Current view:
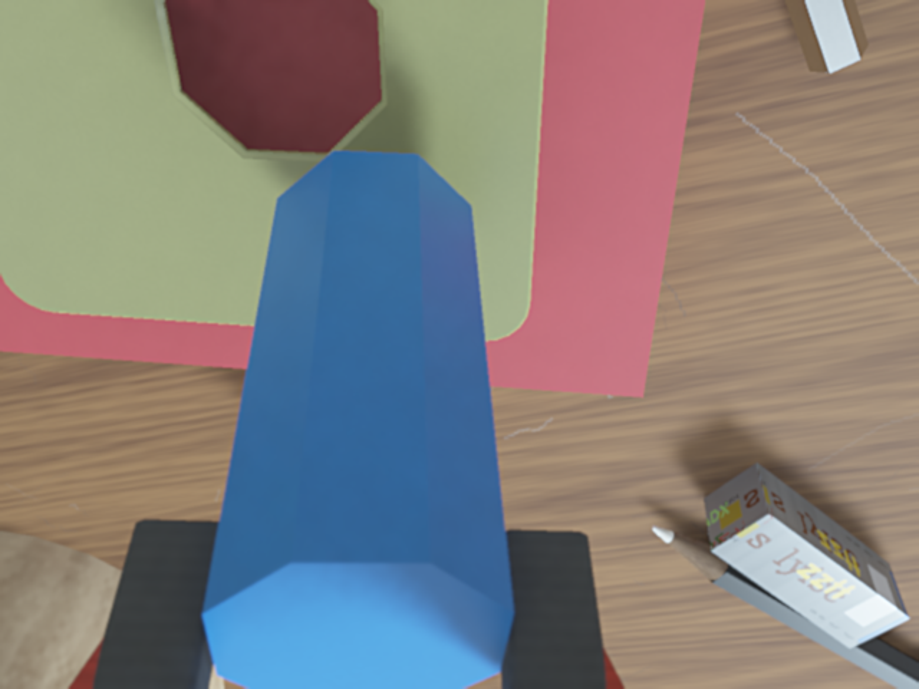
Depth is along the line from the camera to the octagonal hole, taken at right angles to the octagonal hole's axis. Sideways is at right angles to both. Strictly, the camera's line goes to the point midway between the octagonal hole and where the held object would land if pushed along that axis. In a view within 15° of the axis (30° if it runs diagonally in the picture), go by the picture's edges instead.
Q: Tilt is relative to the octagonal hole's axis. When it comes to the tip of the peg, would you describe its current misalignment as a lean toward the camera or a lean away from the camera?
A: Toward
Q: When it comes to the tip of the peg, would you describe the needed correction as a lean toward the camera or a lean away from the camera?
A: Away
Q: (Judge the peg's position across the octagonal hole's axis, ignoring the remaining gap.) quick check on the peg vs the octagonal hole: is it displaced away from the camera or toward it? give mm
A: away from the camera, 9 mm
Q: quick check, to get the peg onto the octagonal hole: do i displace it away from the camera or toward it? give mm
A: toward the camera, 9 mm
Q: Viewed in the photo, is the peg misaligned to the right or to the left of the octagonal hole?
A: Right
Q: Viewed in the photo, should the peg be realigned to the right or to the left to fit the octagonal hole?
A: Left
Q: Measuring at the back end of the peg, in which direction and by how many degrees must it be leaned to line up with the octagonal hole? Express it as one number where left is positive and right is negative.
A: +12.3°
